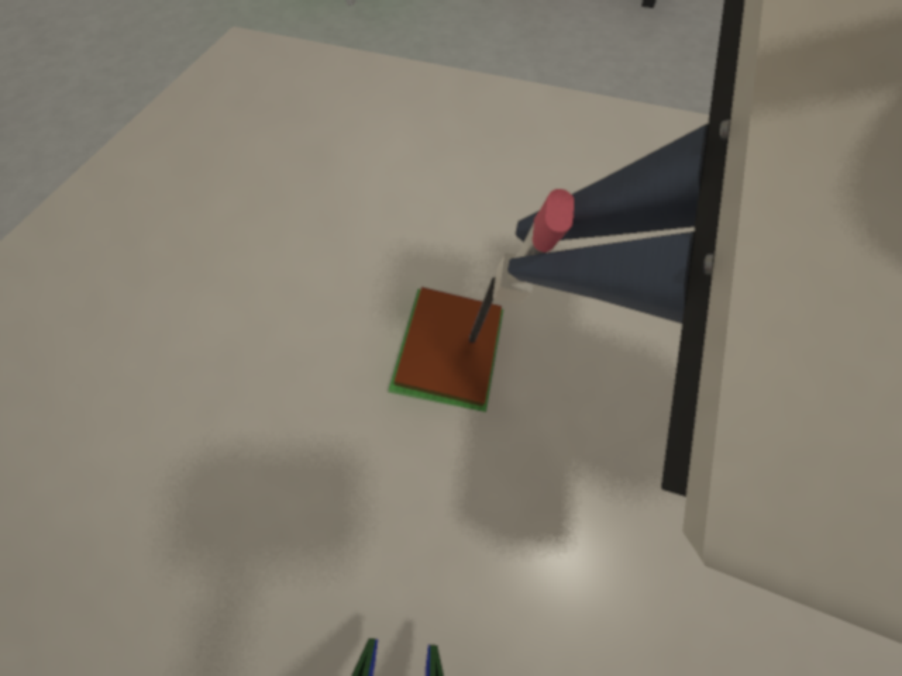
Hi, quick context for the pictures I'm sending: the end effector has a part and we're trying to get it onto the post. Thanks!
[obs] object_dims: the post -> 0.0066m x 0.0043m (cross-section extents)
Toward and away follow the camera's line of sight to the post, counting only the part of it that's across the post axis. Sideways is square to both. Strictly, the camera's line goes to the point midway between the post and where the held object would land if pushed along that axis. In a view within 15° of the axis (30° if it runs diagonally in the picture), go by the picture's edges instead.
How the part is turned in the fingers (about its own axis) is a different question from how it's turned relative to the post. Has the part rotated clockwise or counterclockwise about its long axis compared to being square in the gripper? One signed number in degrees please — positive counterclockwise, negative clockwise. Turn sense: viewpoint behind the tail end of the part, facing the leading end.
4.0

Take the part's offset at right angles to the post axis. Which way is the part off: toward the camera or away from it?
Toward the camera, 1 mm.

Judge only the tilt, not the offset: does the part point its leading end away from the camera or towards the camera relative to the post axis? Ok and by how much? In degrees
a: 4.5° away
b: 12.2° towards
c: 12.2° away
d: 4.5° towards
c
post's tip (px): (495, 281)
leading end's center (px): (509, 285)
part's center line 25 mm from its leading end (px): (523, 264)
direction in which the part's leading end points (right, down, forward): [-0.06, 0.22, 0.97]
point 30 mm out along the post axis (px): (512, 240)
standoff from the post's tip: 3 mm
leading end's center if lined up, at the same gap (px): (497, 277)
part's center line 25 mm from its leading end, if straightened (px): (525, 252)
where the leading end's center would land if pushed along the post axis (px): (507, 289)
